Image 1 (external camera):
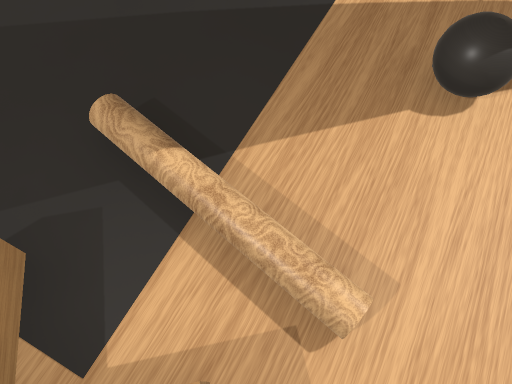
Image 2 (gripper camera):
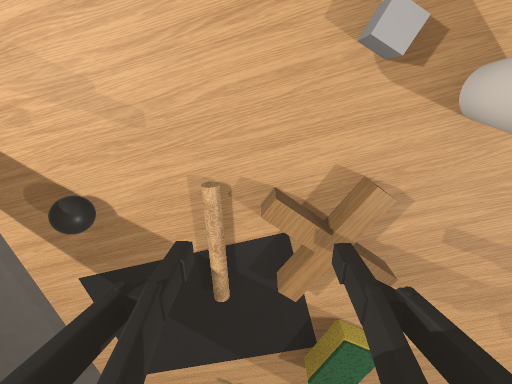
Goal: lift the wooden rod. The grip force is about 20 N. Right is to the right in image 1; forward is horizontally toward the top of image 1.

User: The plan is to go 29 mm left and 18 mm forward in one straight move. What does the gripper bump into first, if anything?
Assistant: Nothing
